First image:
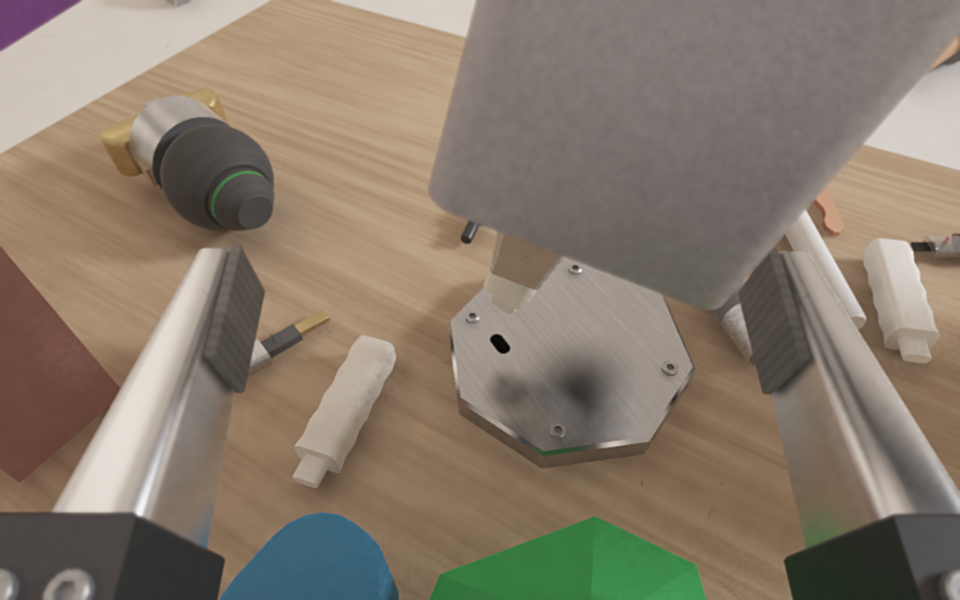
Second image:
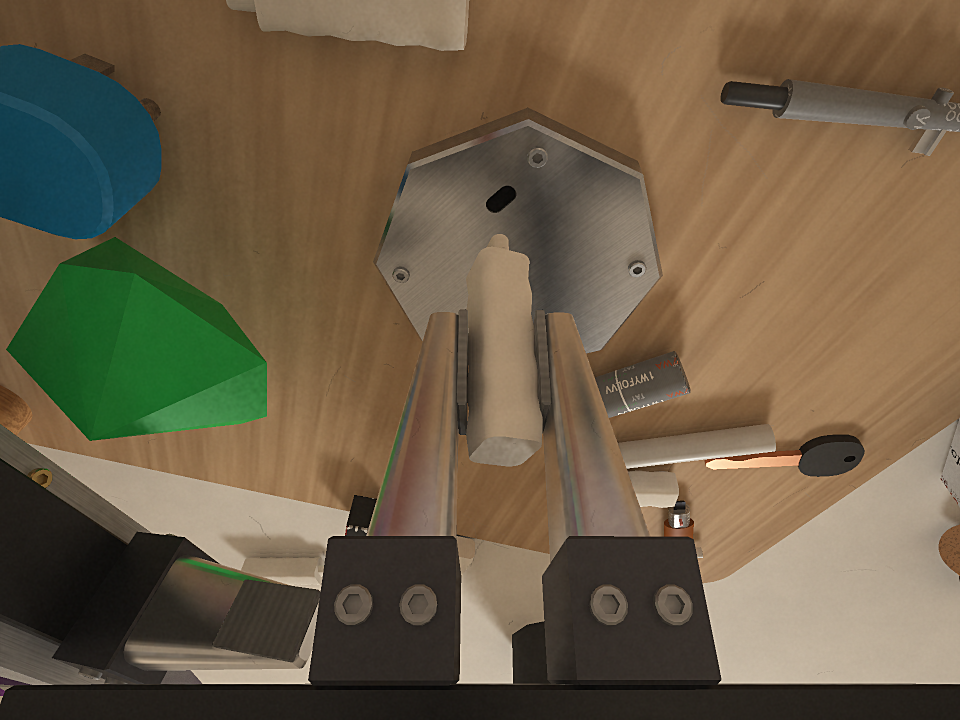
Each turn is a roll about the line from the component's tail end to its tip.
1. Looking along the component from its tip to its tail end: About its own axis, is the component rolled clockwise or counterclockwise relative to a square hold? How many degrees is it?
19° counterclockwise
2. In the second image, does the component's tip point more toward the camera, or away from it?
away
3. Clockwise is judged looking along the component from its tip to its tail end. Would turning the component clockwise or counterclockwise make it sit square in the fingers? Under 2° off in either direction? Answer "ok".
clockwise
